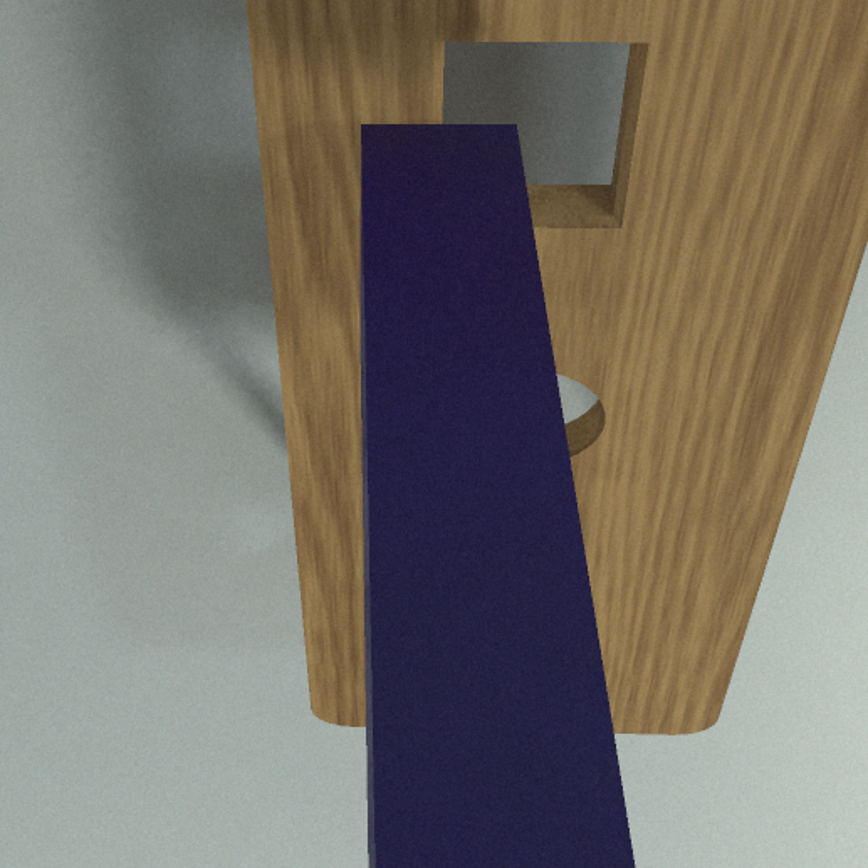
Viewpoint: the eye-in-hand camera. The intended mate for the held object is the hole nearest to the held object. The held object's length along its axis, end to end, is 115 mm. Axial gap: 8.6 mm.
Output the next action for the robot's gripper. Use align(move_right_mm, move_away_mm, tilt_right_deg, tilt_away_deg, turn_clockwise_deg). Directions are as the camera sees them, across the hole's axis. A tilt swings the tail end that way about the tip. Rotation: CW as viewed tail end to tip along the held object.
align(10.3, -3.6, -3, 20, -1)
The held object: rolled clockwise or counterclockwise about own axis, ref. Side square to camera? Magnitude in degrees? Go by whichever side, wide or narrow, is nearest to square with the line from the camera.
clockwise, 5°
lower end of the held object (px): (435, 227)
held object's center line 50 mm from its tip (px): (460, 545)
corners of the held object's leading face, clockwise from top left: (361, 124), (516, 124), (505, 324), (359, 324)
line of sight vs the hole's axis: 50°
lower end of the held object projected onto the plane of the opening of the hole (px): (436, 163)
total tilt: 21°
